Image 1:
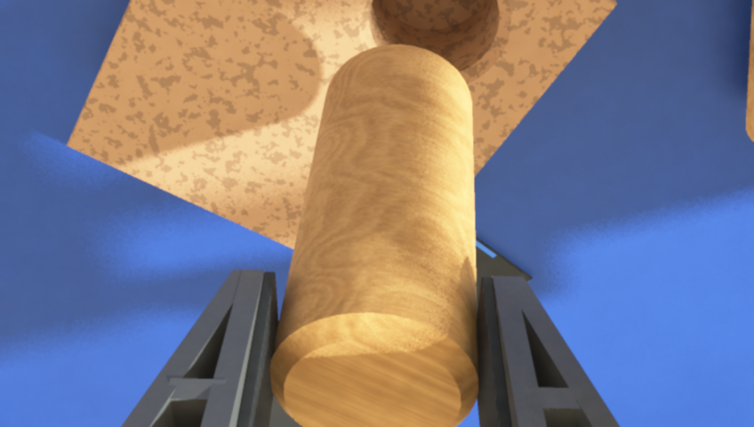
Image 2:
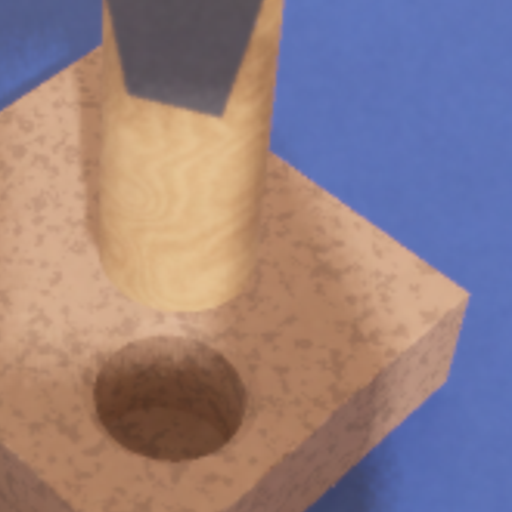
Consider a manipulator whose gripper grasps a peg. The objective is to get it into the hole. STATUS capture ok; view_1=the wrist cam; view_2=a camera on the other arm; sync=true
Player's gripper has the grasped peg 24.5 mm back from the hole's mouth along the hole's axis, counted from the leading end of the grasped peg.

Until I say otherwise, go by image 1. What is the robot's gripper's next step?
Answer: Shift the peg 0.60 cm right and 0.18 cm toward the camera. Then push it straight in.
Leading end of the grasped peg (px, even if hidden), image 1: x=398, y=102
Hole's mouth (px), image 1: x=434, y=25
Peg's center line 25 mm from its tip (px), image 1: x=390, y=199
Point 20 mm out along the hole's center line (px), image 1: x=435, y=80
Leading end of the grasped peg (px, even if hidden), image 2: x=177, y=259
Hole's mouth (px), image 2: x=170, y=389
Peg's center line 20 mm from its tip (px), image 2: x=182, y=167
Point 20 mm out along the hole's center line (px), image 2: x=178, y=310
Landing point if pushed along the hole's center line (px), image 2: x=168, y=357
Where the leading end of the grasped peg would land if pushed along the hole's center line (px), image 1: x=401, y=33
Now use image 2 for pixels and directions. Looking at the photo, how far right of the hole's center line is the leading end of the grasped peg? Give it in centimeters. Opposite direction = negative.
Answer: -0.09
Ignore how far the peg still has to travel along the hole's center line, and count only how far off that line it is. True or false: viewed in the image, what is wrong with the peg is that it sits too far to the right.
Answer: False
